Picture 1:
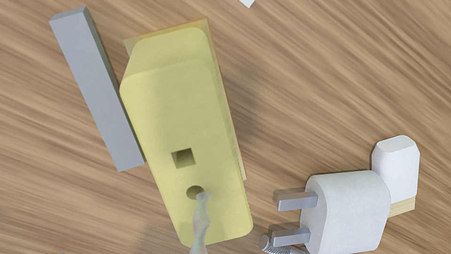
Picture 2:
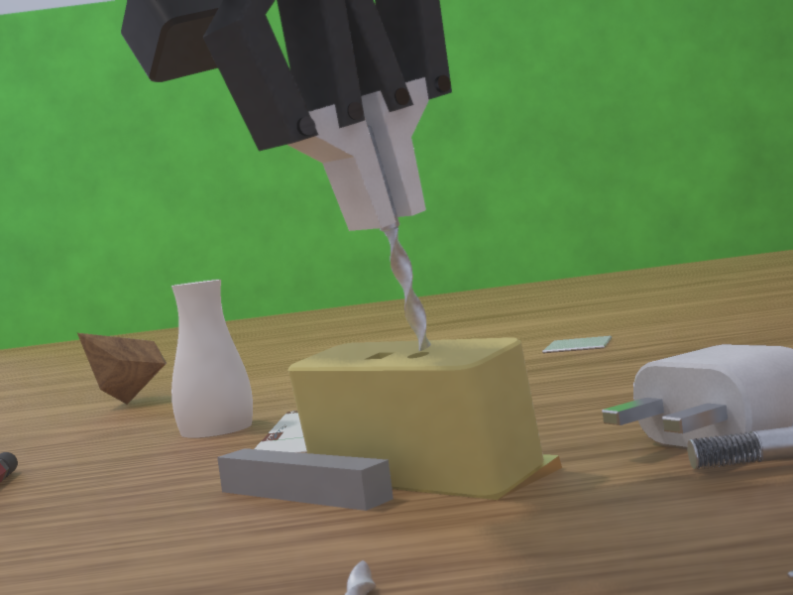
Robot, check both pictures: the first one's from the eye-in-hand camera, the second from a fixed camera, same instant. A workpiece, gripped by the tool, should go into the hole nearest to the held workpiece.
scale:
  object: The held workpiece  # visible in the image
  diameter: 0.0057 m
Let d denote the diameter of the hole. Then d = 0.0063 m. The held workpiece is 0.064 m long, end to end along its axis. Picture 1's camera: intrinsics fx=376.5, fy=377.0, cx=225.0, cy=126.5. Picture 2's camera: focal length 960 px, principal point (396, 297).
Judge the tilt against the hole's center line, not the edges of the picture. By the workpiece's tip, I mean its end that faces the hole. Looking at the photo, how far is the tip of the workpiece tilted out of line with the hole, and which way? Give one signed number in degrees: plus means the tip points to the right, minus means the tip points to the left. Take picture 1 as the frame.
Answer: 6°
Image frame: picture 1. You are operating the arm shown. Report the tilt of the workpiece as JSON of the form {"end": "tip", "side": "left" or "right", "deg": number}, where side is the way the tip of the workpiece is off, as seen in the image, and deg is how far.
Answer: {"end": "tip", "side": "right", "deg": 6}
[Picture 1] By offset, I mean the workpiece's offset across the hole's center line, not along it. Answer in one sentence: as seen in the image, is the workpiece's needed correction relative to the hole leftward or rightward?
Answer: Its needed correction is leftward.
